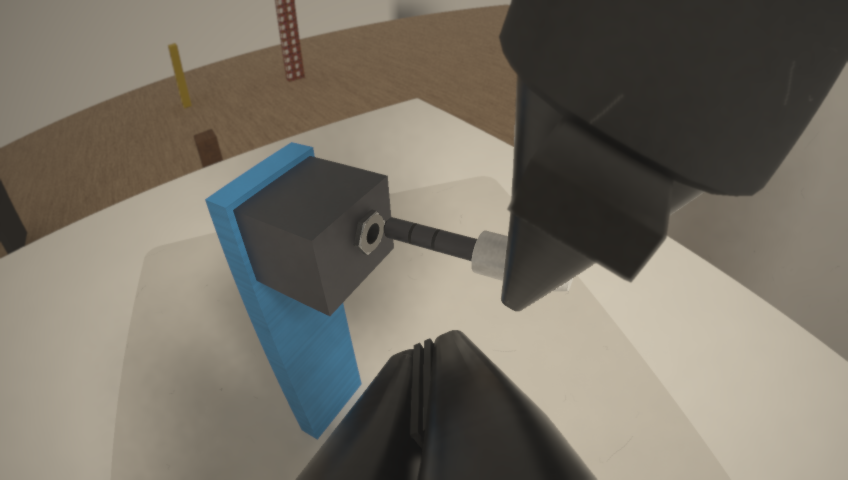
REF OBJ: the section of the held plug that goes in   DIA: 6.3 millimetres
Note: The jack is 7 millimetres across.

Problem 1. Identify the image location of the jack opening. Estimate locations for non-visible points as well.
x=372, y=233

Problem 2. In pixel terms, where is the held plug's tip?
x=387, y=226

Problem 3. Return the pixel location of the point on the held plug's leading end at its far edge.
x=391, y=228

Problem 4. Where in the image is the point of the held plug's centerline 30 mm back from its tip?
x=480, y=251

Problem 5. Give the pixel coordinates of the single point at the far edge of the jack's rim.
x=378, y=235

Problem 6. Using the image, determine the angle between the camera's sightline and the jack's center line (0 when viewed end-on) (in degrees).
60 degrees

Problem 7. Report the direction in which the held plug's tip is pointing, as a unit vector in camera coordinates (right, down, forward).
[-0.87, -0.24, 0.43]

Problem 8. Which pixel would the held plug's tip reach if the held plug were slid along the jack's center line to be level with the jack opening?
x=370, y=221

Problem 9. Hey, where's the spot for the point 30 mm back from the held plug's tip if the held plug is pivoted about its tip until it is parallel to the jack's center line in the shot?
x=480, y=256

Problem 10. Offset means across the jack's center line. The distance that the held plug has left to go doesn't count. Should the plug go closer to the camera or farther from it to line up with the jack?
Farther

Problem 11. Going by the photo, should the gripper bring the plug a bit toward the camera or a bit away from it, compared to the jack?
A bit away from the camera, 4 mm.

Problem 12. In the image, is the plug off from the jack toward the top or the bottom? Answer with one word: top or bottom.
top

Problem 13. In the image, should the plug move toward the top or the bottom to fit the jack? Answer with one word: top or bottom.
bottom

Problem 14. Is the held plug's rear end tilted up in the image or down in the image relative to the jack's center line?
up

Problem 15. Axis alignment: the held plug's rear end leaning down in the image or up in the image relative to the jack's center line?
up
